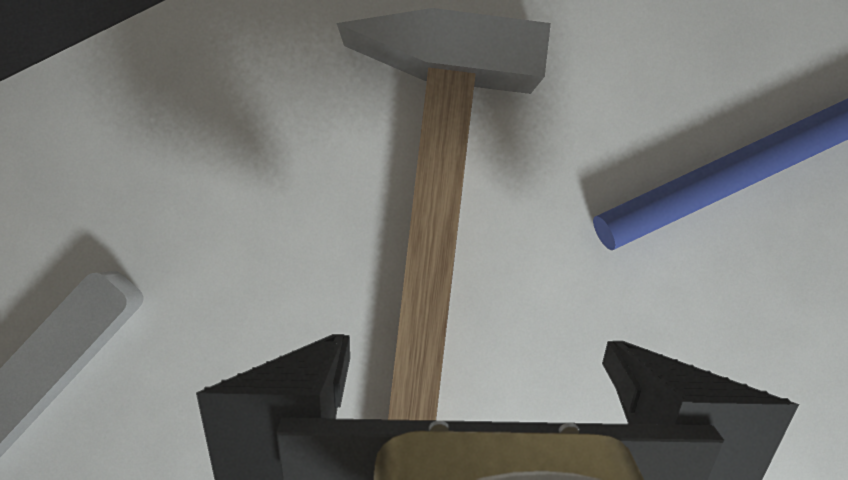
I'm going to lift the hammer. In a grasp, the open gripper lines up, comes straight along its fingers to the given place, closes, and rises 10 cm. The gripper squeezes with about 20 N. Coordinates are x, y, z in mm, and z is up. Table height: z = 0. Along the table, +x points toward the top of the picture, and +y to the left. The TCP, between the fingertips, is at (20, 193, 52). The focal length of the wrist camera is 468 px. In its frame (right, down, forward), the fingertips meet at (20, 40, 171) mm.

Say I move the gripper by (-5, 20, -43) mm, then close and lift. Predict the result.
It swings in the fingers, since they grip too far from its center of mass.

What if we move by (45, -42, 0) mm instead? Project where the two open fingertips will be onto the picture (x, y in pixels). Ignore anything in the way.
(465, 223) and (715, 230)

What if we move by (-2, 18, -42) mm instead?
(321, 330) and (526, 335)

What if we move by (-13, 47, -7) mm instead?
(226, 378) and (474, 383)

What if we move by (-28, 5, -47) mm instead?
(351, 385) and (551, 389)

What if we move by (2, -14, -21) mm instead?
(391, 330) and (617, 335)
